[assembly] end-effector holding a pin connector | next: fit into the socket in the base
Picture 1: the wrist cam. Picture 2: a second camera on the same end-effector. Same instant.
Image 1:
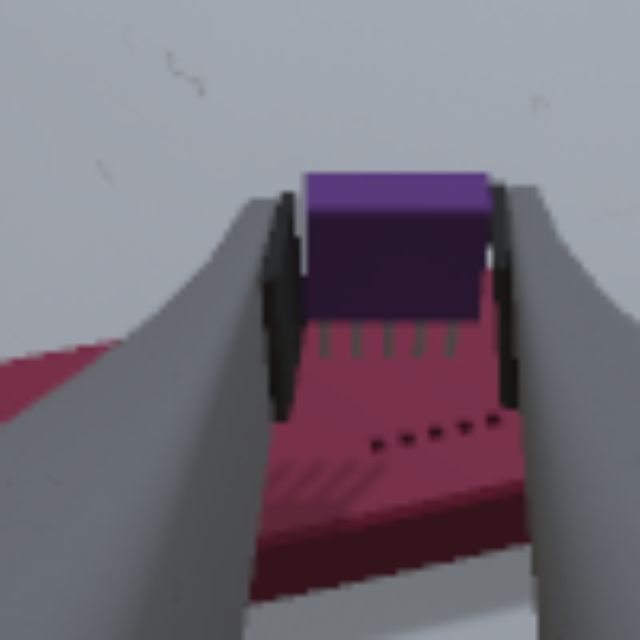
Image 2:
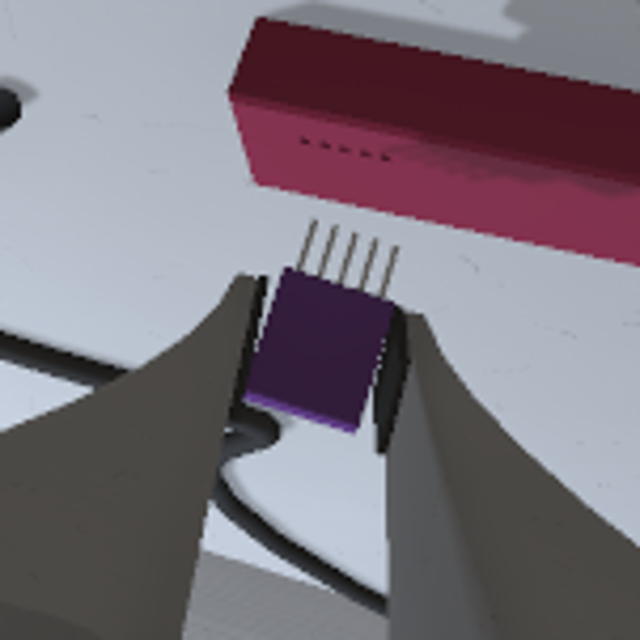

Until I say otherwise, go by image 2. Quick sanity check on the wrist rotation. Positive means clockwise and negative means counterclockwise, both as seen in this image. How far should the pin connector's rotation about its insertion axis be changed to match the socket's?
-13°

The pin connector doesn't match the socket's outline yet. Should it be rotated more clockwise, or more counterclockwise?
It should be rotated more counterclockwise.

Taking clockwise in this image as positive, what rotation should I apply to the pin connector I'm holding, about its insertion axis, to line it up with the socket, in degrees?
-13°

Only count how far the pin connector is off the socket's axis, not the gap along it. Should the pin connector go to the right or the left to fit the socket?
It should go to the left.

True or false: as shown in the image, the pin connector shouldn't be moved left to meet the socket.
False

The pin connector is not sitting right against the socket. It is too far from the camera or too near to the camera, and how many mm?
Too far from the camera, by 3 mm.

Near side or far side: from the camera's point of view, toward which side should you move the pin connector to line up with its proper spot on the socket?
Near side
